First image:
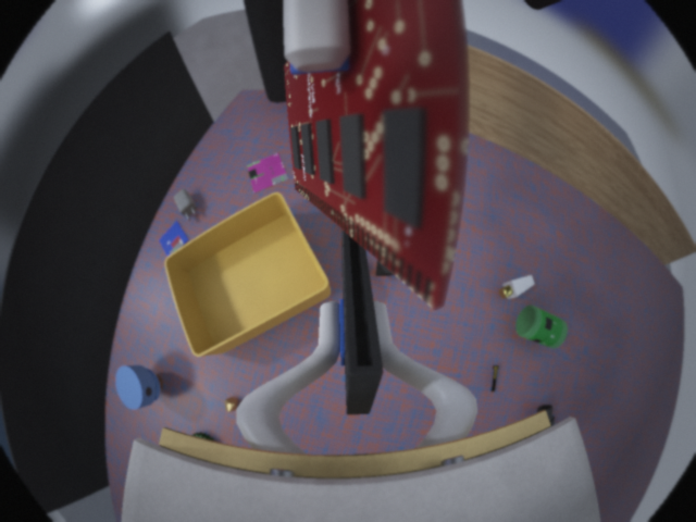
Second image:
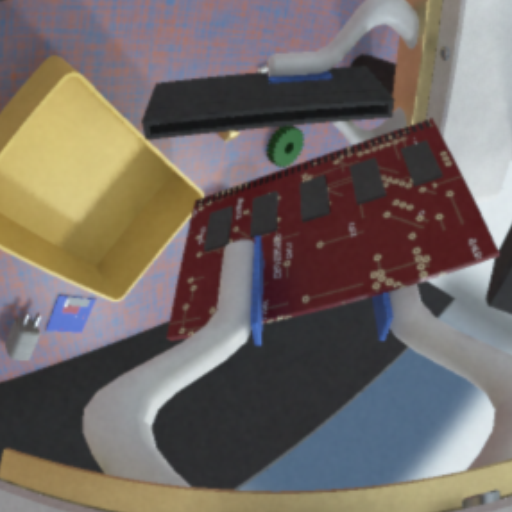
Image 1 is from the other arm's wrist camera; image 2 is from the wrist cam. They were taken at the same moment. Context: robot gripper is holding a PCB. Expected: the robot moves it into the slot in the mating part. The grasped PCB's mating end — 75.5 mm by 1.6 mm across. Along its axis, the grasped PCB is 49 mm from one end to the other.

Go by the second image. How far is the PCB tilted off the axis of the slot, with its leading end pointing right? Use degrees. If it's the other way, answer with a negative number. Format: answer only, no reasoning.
8
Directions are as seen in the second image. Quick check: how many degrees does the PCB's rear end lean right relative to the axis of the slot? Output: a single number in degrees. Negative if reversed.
-8
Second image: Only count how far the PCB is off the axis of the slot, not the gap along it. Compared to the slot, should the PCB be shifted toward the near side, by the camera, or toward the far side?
Toward the near side, 8 mm.
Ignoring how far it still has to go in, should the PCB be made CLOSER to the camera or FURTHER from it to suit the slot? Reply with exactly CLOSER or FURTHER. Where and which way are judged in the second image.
CLOSER
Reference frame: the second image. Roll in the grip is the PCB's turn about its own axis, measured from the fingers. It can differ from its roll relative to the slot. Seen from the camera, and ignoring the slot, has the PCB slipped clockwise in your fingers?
No
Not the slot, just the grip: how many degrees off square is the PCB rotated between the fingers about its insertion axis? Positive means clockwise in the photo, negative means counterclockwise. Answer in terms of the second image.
-23°
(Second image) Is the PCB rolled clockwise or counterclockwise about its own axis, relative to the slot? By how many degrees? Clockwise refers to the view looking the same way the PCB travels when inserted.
23° counterclockwise
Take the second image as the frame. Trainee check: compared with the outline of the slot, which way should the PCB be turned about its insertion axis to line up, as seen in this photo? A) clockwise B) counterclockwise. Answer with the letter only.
A
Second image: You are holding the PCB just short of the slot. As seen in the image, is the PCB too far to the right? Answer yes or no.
Yes
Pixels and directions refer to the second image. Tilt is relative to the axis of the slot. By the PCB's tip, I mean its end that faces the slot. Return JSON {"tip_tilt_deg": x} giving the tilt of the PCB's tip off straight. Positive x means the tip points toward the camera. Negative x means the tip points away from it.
{"tip_tilt_deg": 2}
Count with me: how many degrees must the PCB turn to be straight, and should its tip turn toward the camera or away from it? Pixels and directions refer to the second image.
2 degrees, away from the camera.
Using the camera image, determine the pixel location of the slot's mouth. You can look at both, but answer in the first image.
(355, 253)
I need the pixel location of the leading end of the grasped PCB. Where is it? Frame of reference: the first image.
(332, 218)
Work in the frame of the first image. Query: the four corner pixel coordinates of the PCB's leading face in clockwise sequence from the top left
(296, 191), (300, 190), (435, 300), (427, 304)
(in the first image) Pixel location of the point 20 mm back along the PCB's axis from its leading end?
(326, 137)
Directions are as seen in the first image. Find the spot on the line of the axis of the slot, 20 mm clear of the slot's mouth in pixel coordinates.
(357, 194)
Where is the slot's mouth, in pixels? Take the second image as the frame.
(271, 117)
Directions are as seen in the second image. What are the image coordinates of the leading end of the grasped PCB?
(307, 162)
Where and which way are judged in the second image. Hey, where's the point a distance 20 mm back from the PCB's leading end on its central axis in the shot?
(310, 211)
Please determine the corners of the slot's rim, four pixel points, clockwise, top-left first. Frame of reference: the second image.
(149, 125), (388, 104), (387, 113), (150, 134)
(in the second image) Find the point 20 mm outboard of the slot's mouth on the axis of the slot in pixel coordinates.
(279, 151)
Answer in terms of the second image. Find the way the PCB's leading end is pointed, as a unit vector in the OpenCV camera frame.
[-0.04, -0.64, 0.77]
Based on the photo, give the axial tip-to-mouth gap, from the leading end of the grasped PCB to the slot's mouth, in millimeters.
17
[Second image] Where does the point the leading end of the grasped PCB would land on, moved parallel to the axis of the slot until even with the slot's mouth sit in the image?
(297, 133)
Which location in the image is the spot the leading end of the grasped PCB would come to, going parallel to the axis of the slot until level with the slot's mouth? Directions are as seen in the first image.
(333, 270)
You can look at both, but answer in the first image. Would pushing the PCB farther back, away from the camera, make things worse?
No
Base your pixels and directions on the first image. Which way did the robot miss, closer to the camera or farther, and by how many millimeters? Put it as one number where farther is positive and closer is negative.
-9 mm
